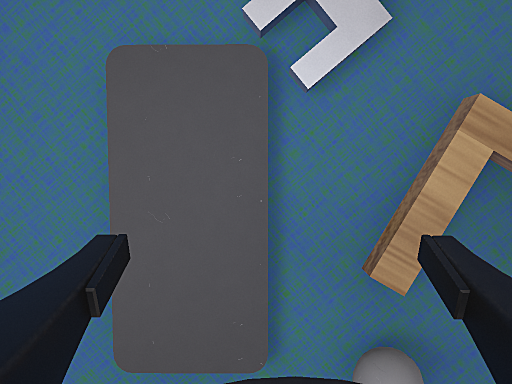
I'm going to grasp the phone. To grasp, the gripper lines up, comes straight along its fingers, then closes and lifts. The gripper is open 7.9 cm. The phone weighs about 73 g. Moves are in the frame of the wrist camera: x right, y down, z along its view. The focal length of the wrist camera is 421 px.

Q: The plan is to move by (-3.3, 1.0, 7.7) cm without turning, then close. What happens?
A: It's held firmly, and lifts cleanly.

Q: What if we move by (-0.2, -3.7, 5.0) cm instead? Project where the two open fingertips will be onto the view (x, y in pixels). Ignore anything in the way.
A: (162, 136) and (364, 136)

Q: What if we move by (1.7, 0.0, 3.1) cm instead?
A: (204, 234) and (433, 235)

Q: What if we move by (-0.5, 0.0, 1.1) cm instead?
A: (124, 241) and (387, 241)

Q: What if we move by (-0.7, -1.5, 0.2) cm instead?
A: (105, 190) and (390, 190)

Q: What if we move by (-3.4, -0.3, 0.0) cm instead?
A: (6, 233) and (294, 234)

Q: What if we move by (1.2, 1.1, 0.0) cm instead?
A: (174, 285) and (464, 287)

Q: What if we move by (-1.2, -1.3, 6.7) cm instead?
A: (147, 196) and (330, 197)

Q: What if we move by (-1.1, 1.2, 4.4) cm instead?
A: (136, 263) and (345, 264)
